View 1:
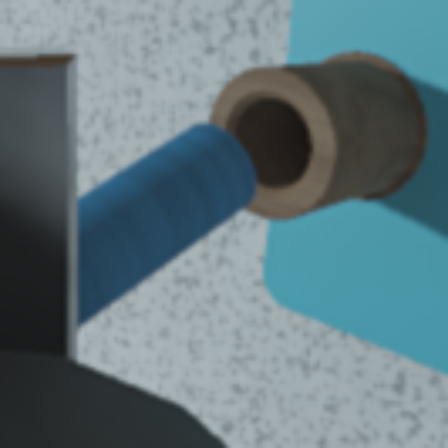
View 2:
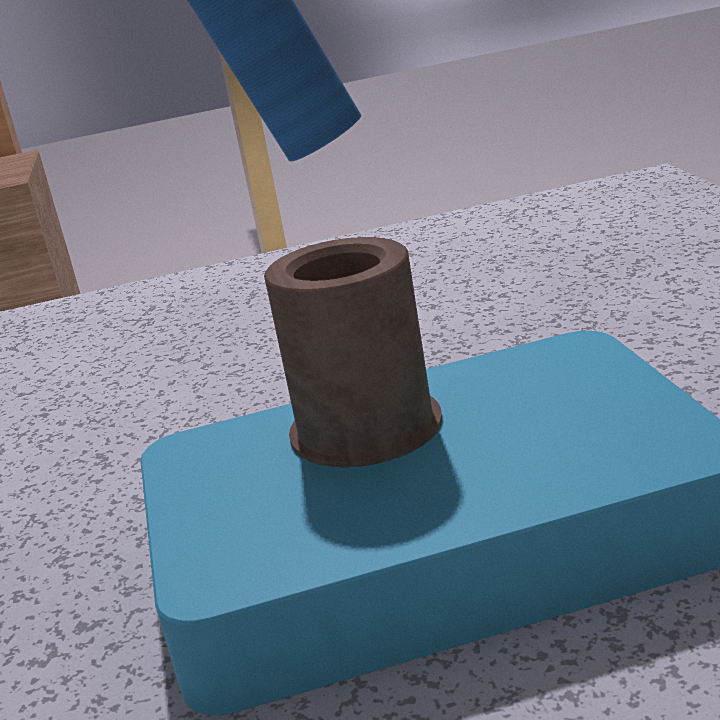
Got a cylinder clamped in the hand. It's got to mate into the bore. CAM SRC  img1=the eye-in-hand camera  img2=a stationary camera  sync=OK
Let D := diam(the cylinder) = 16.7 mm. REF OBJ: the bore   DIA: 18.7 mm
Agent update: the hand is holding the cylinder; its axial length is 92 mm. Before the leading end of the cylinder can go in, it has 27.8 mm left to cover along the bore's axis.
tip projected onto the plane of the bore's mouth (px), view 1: [301, 148]
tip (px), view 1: [218, 166]
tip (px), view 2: [324, 137]
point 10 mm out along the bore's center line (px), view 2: [327, 216]
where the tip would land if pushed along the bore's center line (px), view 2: [348, 270]
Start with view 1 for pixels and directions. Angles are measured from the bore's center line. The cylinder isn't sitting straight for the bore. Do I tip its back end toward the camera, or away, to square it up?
Toward
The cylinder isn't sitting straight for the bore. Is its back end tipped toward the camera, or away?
Away
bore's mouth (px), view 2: [335, 261]
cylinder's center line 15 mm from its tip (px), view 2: [283, 69]
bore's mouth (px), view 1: [268, 144]
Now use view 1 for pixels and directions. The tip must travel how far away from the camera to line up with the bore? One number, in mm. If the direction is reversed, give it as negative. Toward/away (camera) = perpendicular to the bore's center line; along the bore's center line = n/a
7.5
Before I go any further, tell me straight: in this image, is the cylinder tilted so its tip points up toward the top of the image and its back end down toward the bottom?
Yes
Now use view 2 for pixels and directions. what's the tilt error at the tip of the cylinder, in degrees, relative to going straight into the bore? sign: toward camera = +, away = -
+3°
